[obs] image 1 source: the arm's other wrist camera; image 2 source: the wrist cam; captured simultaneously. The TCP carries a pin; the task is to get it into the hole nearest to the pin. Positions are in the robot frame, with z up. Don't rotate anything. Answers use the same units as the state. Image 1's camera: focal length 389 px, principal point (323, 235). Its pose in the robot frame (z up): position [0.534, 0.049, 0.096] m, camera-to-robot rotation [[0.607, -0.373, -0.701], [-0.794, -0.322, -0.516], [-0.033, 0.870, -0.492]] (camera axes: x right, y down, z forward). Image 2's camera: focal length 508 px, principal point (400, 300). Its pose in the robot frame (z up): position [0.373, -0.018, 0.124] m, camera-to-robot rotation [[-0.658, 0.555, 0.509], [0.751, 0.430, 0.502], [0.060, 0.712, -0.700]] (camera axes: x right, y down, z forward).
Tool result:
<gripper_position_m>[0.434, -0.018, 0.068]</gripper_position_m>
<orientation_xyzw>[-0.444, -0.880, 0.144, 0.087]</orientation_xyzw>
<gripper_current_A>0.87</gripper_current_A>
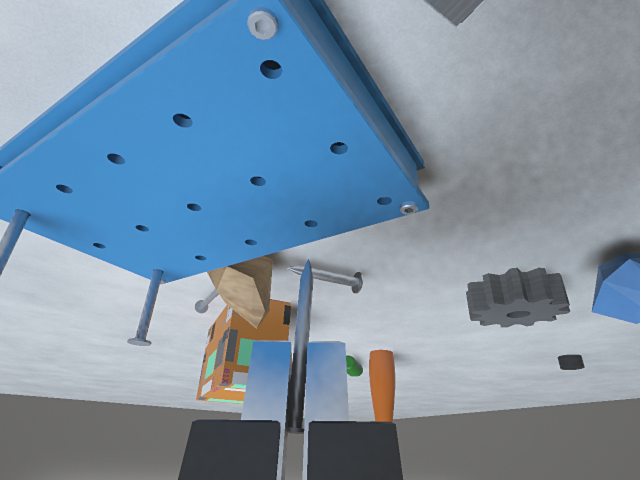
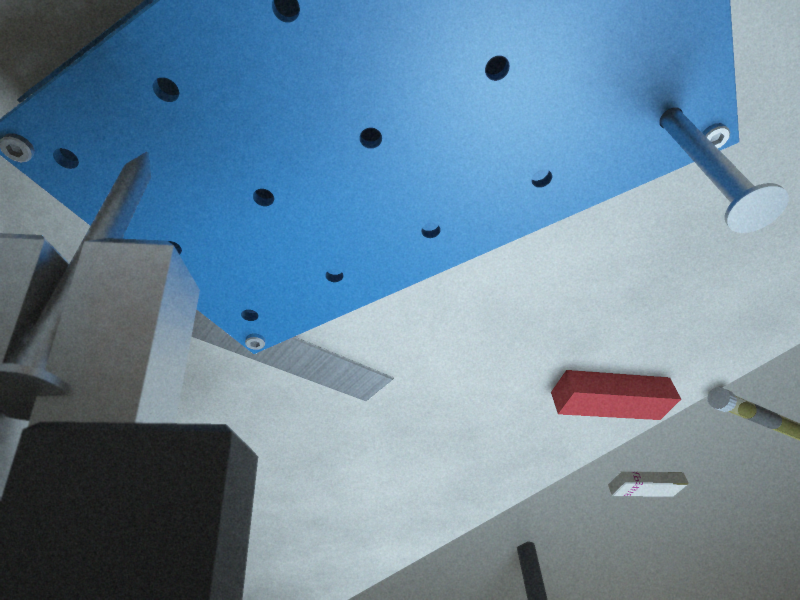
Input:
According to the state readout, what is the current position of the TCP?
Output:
[0.434, -0.018, 0.068]
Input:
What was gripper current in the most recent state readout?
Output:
0.87 A
